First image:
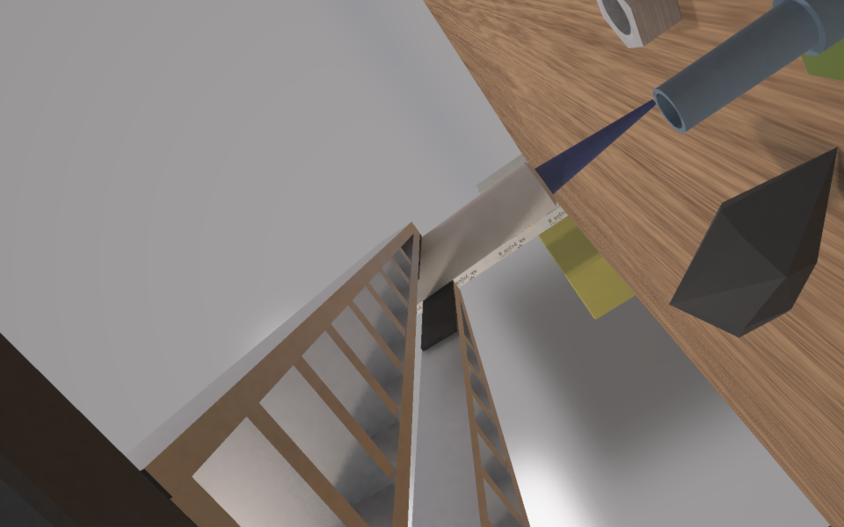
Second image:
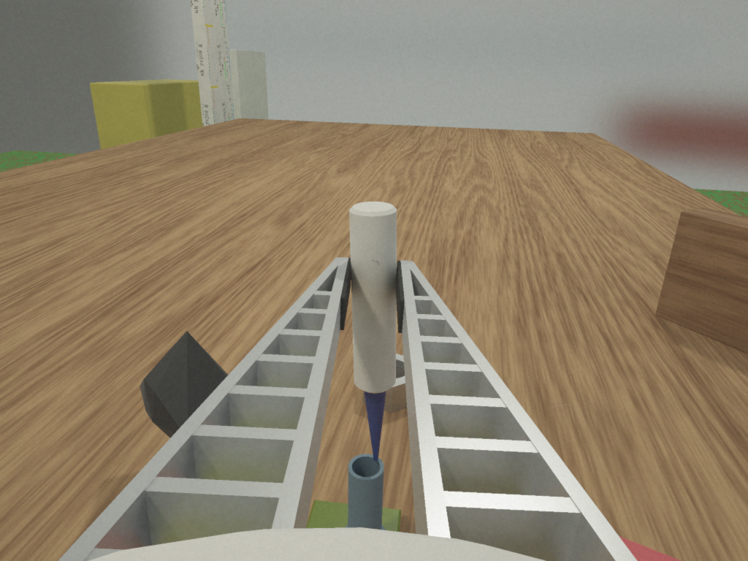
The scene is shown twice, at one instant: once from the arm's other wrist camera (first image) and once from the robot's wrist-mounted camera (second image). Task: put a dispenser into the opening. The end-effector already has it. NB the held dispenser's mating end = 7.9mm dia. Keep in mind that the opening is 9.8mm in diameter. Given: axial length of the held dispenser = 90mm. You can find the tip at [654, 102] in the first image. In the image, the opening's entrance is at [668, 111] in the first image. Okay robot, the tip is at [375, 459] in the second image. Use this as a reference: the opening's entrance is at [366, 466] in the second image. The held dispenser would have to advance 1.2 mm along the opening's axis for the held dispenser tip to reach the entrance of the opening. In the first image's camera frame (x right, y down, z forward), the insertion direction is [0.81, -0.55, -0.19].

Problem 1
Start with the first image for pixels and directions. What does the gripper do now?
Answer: Shift the dispenser 3.7 mm toward the bottom of the picture and 1.1 mm nearer to the camera. Then guide it straight in.
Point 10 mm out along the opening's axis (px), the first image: [631, 136]
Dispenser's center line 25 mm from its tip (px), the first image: [564, 166]
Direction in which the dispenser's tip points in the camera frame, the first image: [0.79, -0.58, -0.20]
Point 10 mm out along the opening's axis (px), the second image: [366, 443]
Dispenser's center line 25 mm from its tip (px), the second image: [375, 399]
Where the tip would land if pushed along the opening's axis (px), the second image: [375, 462]
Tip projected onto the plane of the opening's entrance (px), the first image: [658, 98]
